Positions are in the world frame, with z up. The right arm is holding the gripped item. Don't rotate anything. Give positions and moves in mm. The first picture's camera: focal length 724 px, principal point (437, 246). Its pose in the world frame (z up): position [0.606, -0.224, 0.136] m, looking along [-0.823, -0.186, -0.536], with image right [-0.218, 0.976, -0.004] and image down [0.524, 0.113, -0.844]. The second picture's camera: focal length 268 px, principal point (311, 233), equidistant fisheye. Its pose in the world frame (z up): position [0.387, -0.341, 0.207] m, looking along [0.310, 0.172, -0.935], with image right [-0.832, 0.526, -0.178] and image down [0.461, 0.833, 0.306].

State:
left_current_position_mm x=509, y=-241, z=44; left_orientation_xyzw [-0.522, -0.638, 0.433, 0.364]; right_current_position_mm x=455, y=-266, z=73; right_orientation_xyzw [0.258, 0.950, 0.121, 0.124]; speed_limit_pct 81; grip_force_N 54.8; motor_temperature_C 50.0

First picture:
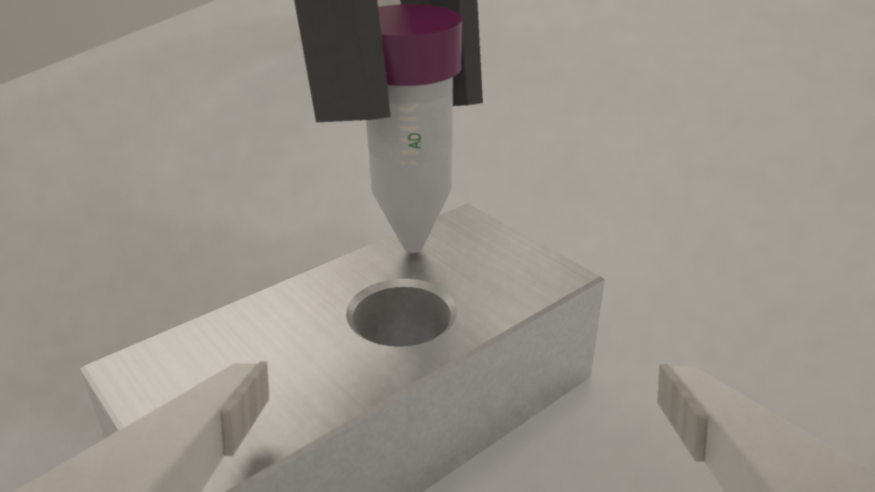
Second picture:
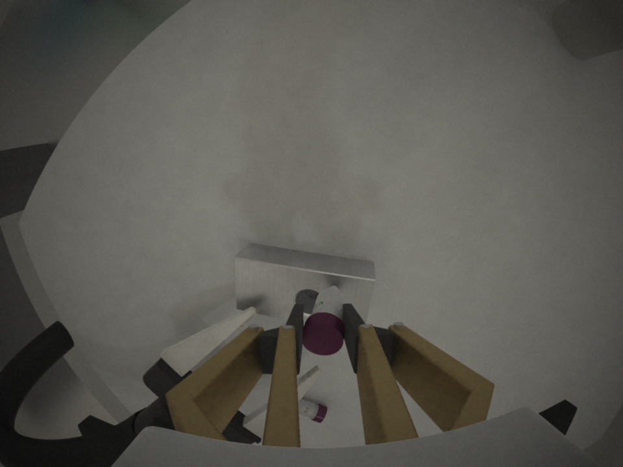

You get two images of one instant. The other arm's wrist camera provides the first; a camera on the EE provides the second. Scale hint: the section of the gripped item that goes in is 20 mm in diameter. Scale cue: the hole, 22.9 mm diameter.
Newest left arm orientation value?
[-0.522, -0.638, 0.433, 0.364]
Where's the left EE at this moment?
x=509, y=-241, z=44
